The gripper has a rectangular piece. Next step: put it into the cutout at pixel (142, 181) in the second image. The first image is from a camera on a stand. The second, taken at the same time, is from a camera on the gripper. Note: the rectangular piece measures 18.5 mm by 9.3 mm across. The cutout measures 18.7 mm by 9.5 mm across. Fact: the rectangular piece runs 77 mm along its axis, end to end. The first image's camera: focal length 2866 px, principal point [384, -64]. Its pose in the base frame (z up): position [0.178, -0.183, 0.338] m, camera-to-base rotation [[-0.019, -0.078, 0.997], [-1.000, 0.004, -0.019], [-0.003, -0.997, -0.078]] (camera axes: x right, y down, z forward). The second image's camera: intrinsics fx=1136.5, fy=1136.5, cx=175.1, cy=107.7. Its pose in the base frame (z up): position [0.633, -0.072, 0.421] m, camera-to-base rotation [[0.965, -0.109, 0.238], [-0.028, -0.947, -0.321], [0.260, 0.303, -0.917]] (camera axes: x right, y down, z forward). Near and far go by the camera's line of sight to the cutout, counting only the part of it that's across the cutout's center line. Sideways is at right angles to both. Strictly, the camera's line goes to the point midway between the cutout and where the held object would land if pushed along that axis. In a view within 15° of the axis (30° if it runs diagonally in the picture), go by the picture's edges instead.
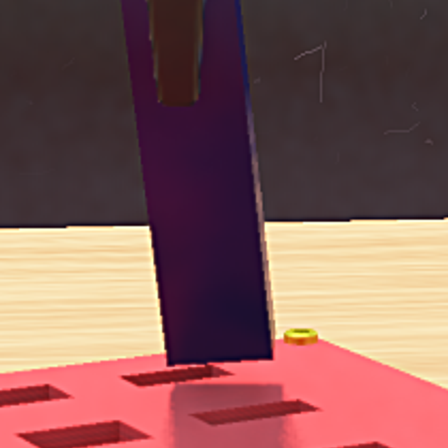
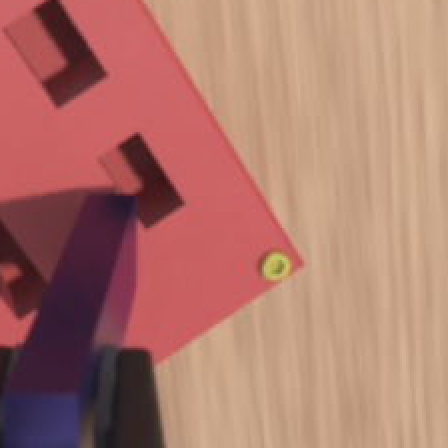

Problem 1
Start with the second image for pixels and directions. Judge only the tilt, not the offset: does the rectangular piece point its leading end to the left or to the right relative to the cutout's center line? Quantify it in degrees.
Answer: right, 15 deg
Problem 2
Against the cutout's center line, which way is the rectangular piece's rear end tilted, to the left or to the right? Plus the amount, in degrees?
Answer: left, 15 deg
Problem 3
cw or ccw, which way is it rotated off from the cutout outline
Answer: cw
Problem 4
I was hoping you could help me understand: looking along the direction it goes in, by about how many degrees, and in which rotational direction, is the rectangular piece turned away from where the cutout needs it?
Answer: 31° clockwise
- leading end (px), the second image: [112, 239]
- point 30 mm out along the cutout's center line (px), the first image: [175, 207]
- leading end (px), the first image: [221, 349]
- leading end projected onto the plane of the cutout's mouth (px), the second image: [105, 226]
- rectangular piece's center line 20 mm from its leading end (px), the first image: [210, 248]
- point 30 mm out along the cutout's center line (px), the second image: [183, 245]
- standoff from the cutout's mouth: 0.0064 m
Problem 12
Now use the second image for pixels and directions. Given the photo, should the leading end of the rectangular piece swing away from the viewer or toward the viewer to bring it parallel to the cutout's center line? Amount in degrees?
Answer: toward, 12 deg
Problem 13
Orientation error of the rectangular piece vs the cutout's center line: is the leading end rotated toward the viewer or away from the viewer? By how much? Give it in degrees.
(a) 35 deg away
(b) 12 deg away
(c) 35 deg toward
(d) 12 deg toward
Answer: b
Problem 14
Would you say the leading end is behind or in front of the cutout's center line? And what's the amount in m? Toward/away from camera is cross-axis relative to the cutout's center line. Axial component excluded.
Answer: behind, 0.0043 m
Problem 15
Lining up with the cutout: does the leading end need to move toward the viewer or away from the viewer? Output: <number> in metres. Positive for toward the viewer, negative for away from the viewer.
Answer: +0.0043
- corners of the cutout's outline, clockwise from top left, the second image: [96, 158], [138, 131], [185, 204], [145, 230]
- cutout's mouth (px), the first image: [176, 375]
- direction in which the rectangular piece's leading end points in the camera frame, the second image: [0.06, -0.24, 0.97]
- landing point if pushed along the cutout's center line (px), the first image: [222, 385]
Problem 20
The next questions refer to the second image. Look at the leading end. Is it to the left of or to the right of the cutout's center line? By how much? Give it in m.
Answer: left, 0.0104 m
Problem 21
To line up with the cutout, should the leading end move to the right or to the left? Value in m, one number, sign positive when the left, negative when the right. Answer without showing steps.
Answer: -0.0104
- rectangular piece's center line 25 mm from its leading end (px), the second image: [95, 292]
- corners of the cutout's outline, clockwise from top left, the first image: [117, 376], [212, 364], [236, 374], [139, 387]
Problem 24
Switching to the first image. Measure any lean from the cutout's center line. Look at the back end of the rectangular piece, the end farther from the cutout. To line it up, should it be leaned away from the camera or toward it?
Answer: Away
